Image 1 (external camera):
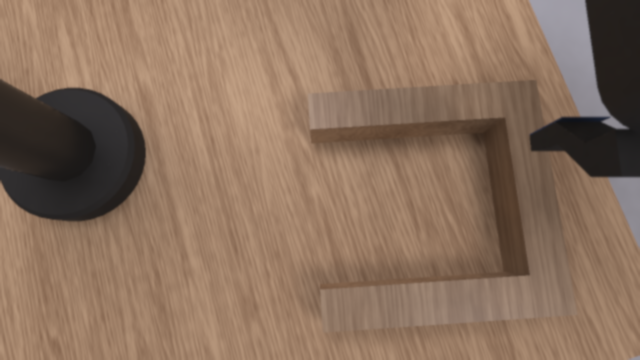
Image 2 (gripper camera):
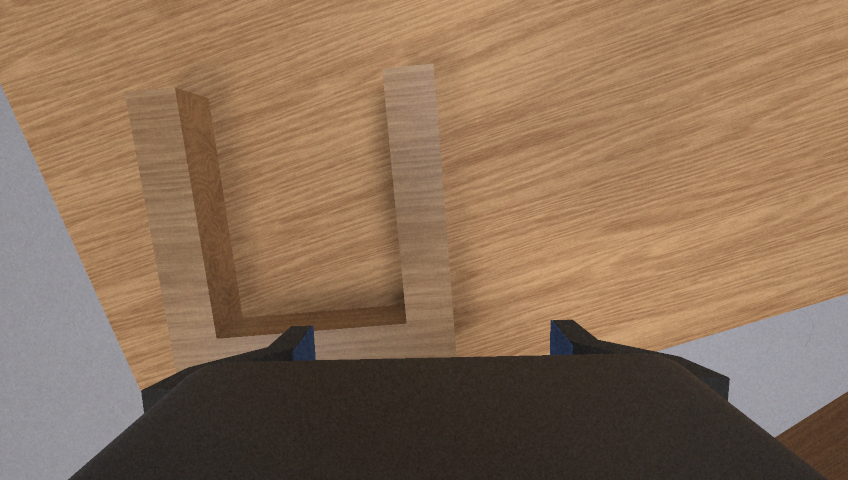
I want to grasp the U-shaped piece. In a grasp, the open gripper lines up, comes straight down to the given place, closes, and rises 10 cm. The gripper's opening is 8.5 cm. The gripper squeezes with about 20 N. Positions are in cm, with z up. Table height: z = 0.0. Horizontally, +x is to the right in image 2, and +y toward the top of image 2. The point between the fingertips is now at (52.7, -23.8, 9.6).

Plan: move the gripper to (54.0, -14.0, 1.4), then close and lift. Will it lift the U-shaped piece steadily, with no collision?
Yes.
